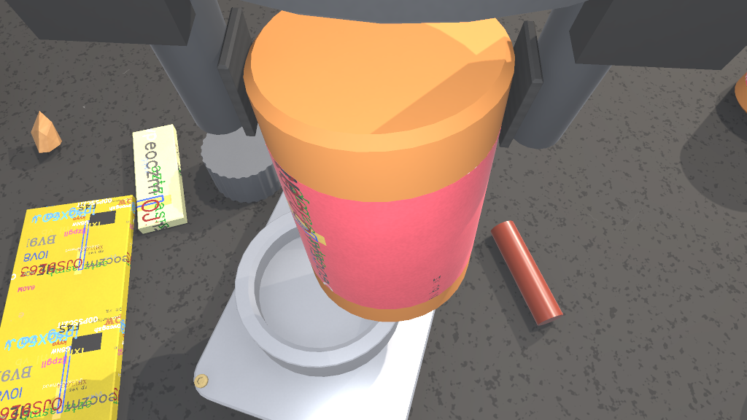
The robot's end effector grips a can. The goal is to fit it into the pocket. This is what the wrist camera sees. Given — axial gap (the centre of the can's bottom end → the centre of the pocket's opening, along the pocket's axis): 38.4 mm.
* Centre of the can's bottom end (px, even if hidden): (389, 249)
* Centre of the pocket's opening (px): (321, 278)
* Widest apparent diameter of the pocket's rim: 136 px
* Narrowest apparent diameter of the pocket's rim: 126 px
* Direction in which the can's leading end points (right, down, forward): [0.06, 0.57, 0.82]
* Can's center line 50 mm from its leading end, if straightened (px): (400, 161)
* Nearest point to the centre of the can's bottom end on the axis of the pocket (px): (312, 237)

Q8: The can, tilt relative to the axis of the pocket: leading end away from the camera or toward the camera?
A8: Toward

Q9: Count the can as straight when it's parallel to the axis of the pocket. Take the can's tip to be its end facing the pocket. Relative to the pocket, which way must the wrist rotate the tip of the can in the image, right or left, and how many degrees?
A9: Left, 4 degrees

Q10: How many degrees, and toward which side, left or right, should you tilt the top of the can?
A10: 4 degrees, right

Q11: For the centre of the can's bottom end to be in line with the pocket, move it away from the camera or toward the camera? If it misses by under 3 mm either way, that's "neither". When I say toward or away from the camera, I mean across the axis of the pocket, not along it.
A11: Away
